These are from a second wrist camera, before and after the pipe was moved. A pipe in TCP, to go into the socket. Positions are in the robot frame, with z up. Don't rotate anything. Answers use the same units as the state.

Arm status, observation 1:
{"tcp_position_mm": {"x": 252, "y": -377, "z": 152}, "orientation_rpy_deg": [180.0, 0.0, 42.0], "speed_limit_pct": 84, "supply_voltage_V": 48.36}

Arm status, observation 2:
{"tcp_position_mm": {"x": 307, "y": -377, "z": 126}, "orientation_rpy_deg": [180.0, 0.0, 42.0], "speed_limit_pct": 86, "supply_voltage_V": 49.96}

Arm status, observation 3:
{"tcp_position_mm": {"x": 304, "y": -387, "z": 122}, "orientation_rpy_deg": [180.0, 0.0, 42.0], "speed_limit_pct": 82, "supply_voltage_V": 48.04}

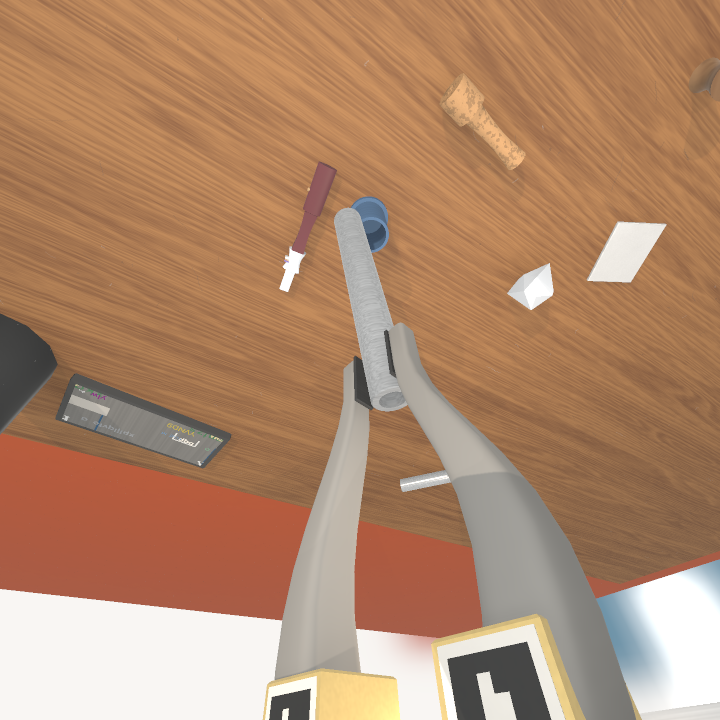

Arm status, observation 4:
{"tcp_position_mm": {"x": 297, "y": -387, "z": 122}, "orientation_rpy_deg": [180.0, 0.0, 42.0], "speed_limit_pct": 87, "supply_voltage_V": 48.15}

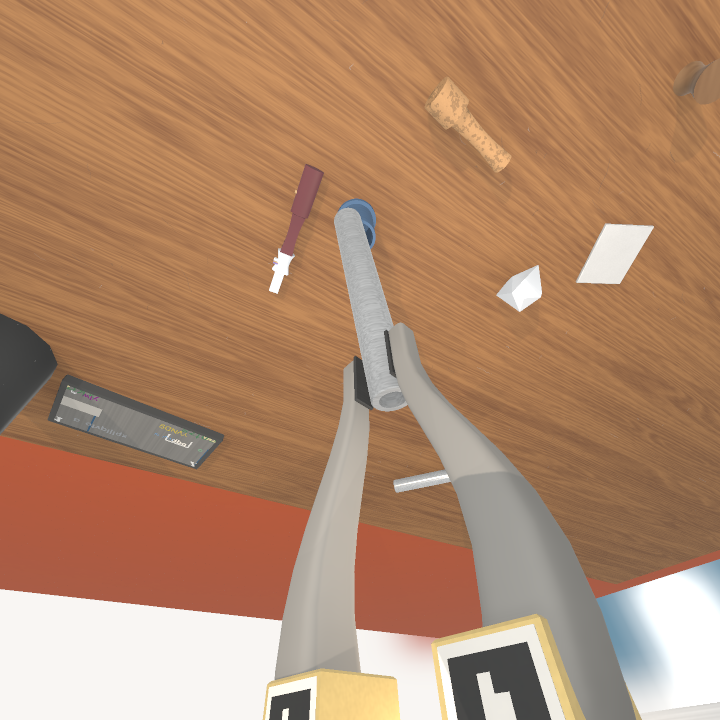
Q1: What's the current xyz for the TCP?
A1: {"x": 297, "y": -387, "z": 122}
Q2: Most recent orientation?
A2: [180.0, 0.0, 42.0]
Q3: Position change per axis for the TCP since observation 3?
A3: {"x": -7, "y": 0, "z": 0}
